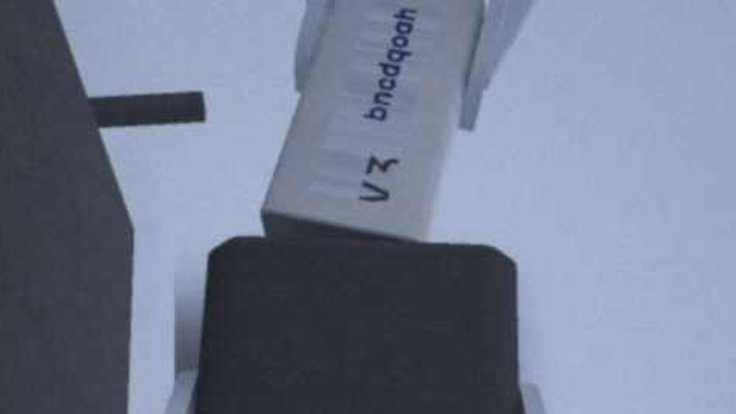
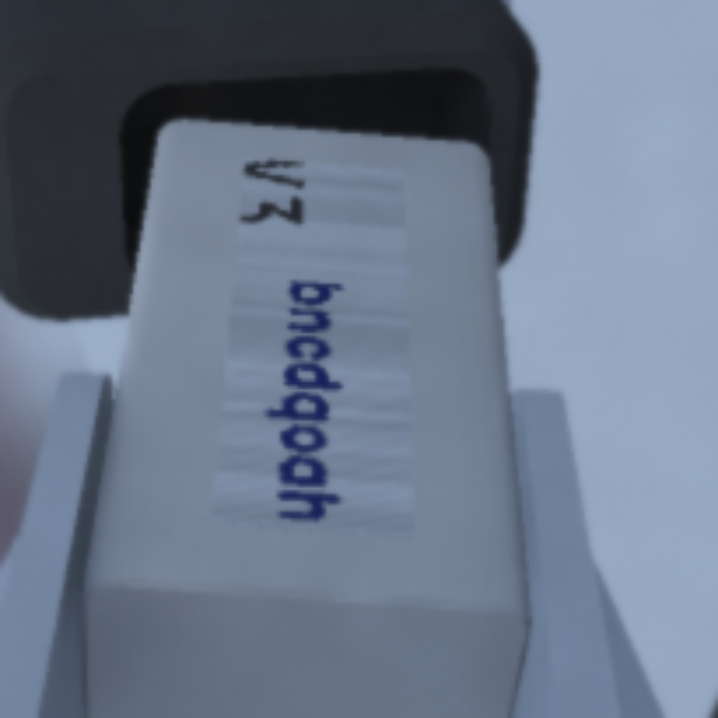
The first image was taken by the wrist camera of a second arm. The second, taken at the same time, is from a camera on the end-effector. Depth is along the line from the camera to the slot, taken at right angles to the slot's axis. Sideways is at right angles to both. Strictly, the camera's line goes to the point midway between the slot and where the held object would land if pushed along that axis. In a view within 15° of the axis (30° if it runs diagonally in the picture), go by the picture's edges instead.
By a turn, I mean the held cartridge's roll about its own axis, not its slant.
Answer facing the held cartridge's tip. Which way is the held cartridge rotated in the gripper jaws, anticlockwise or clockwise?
Anticlockwise
